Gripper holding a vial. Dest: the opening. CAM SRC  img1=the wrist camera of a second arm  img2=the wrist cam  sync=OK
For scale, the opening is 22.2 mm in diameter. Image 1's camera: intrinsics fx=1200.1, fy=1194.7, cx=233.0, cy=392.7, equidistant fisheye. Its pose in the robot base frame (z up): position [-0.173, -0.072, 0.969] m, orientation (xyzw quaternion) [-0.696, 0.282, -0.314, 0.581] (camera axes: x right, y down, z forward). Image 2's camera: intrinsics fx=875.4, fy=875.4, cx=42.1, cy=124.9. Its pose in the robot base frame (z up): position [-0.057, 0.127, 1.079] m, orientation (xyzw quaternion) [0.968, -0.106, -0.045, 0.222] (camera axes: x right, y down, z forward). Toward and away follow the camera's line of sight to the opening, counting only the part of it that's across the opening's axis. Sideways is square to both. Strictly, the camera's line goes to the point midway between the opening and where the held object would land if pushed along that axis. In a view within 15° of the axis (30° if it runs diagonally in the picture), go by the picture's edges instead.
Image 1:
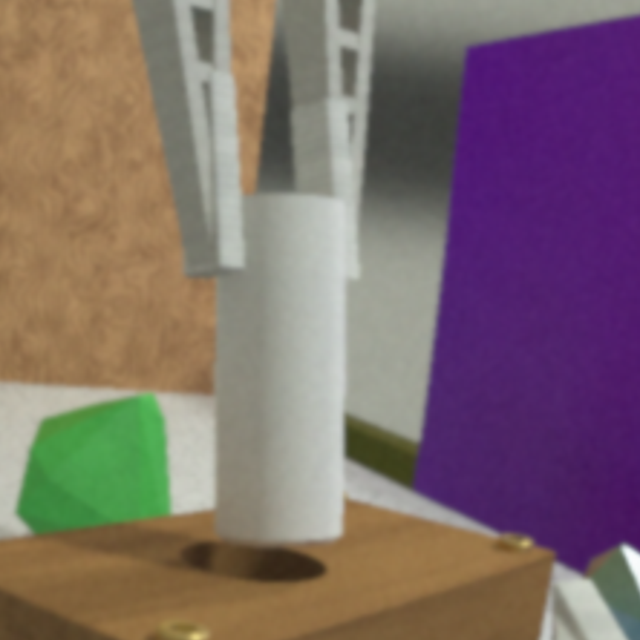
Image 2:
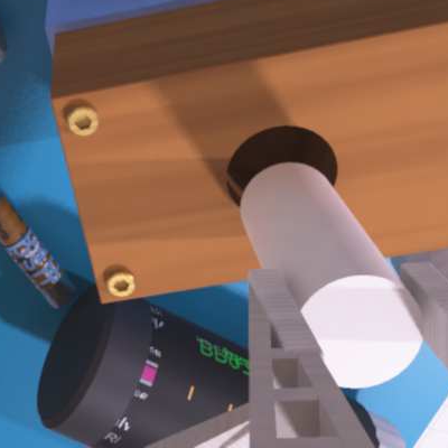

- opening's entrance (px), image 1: (253, 560)
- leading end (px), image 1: (278, 539)
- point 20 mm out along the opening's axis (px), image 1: (269, 429)
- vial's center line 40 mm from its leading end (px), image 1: (280, 265)
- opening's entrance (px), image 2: (281, 174)
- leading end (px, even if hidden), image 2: (286, 204)
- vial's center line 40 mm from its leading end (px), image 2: (341, 302)
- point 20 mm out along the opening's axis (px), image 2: (304, 228)
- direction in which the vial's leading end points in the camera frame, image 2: [0.05, -0.30, 0.95]
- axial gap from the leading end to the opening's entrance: 4.5 mm
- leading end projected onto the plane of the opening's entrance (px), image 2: (281, 193)
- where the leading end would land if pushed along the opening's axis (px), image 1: (274, 568)
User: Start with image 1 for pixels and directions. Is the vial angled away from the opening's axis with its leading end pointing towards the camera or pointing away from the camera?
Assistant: towards
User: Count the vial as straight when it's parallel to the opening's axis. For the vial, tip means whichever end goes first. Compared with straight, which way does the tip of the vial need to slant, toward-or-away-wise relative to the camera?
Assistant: Away from the camera
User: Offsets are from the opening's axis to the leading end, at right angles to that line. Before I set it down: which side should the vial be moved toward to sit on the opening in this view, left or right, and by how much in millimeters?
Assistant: Left, 3.2 millimeters
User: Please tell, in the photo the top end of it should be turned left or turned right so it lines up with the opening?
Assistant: right
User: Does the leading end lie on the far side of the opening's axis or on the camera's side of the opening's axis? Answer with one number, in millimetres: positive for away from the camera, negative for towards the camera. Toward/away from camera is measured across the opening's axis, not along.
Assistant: -3.0
